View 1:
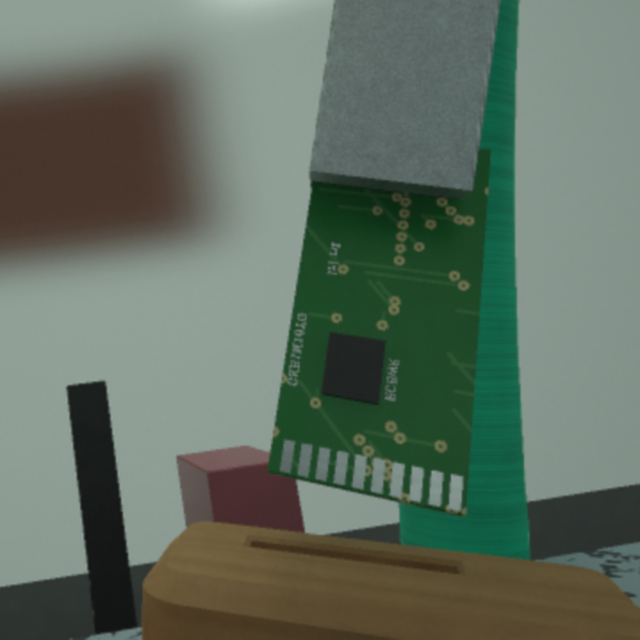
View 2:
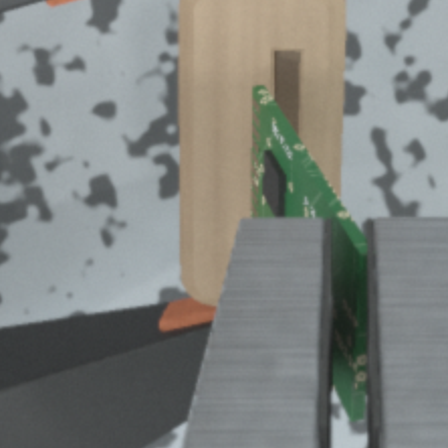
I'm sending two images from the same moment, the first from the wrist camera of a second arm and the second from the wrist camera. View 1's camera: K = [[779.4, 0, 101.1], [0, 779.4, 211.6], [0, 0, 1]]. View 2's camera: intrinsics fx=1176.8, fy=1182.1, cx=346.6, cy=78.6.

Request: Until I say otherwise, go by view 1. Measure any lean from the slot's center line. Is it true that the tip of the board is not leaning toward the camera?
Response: No
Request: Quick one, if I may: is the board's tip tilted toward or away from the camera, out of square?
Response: Toward
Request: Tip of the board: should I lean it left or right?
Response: Right.
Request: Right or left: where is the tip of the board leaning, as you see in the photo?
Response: left
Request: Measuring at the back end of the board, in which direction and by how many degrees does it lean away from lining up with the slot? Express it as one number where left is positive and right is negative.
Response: -7°
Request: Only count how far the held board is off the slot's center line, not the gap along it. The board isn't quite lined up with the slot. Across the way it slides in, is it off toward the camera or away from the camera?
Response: toward
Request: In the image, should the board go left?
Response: Yes
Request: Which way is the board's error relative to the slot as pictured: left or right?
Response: Right
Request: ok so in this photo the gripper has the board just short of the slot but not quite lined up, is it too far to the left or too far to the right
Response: too far to the right
